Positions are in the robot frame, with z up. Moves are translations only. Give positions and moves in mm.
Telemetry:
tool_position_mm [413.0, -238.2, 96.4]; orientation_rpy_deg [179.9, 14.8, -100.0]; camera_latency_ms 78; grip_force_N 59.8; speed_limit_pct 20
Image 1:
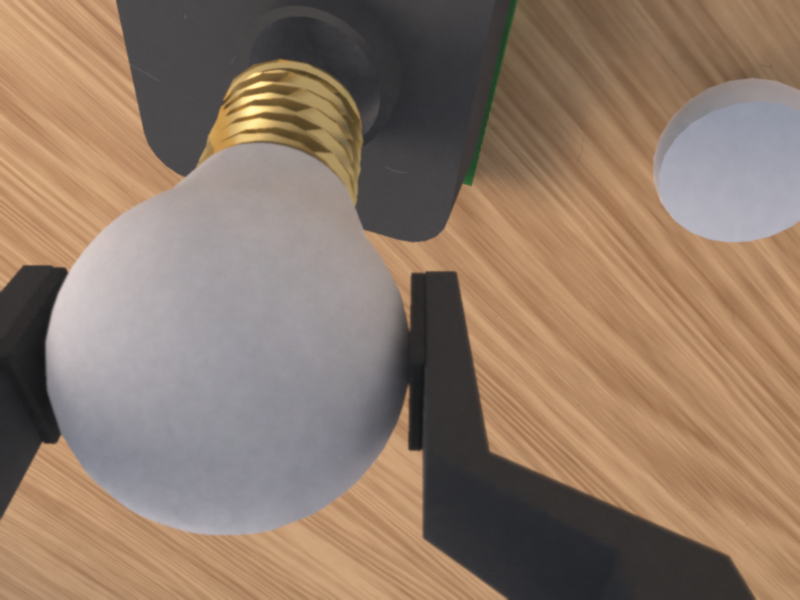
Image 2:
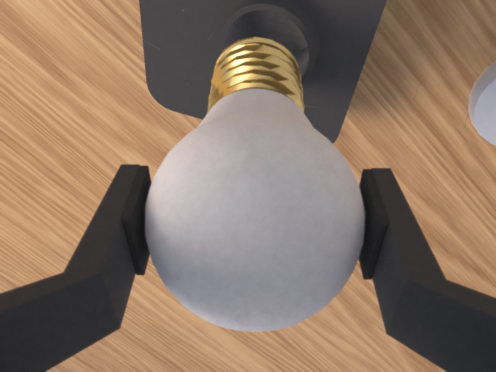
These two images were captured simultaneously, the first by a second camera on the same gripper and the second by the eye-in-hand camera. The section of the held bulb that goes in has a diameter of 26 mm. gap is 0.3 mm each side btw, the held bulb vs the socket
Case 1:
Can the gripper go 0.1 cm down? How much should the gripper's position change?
[0.0, 0.0, -1.0]
